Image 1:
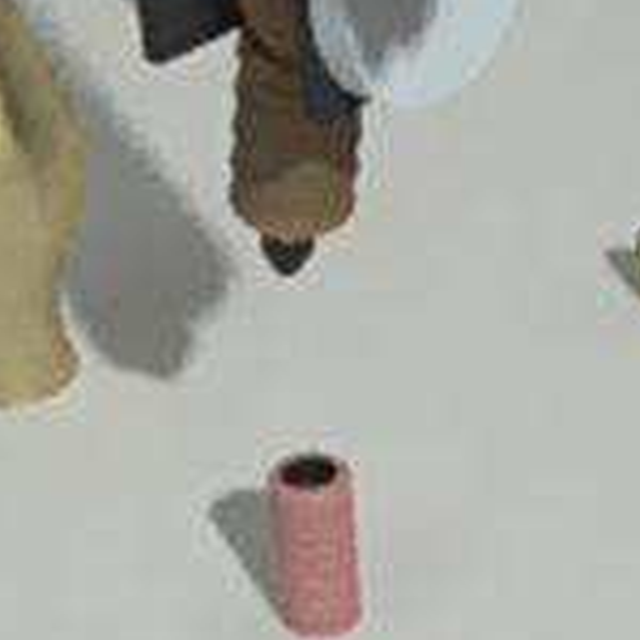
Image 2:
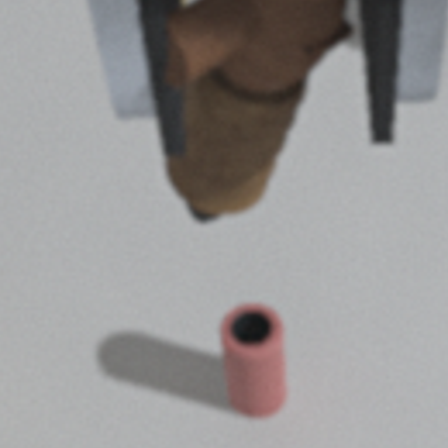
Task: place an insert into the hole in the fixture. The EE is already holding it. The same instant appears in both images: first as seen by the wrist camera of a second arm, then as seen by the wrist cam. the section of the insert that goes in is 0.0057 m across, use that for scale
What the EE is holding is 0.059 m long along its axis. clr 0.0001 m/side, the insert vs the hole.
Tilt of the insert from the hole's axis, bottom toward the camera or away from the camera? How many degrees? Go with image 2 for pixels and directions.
6 degrees away

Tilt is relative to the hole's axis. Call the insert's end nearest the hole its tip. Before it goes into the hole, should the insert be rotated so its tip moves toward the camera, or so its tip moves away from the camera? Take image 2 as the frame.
It should be rotated so its tip moves toward the camera.

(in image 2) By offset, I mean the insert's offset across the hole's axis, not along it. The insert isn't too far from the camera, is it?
Yes, it is.

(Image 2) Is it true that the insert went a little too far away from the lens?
Yes

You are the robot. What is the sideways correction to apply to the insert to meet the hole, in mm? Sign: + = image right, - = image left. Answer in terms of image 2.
+4.9 mm

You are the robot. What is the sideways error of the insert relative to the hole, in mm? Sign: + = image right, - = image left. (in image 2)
-4.9 mm

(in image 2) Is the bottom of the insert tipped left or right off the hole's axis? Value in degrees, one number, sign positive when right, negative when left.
-16

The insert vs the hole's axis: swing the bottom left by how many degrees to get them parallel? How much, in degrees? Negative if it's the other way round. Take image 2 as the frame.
-16

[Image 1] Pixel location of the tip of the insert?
(285, 268)

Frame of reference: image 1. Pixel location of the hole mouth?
(308, 472)

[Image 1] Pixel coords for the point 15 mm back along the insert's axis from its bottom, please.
(294, 161)

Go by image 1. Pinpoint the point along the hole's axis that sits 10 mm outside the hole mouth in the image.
(301, 394)

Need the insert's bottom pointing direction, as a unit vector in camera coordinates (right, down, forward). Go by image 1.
[-0.05, 0.70, 0.71]

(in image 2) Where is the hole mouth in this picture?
(251, 328)

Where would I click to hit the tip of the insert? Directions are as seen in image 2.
(201, 215)

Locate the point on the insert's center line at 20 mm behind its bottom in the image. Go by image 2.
(233, 122)

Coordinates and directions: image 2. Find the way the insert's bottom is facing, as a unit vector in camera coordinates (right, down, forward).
[-0.24, 0.37, 0.90]

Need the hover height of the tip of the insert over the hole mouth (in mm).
21.6

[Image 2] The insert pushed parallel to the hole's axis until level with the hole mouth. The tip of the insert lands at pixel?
(214, 307)

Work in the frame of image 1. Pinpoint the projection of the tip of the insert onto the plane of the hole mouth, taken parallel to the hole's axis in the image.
(300, 439)
